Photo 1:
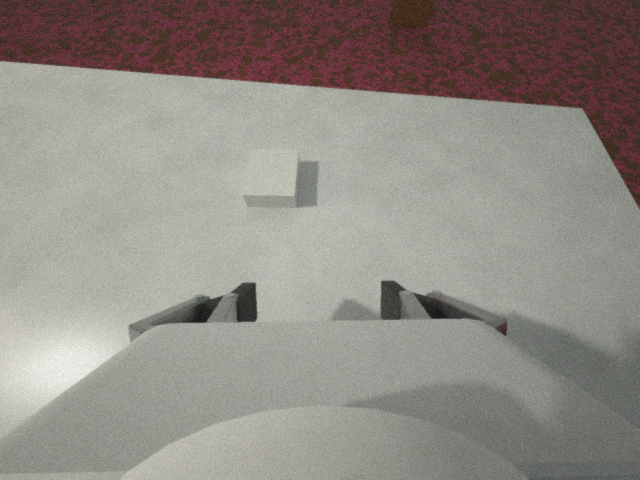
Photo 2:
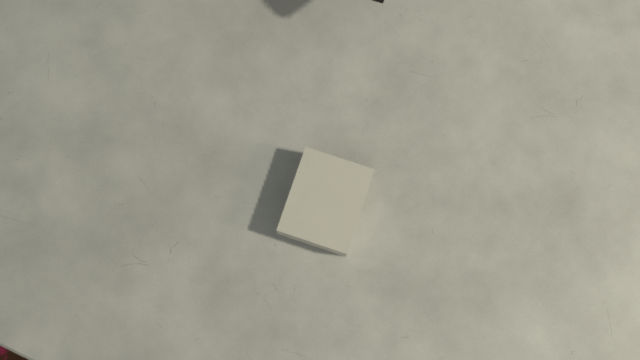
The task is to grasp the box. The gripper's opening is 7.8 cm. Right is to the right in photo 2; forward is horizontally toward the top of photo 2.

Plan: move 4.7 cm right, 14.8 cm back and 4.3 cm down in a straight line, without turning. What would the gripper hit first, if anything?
The box
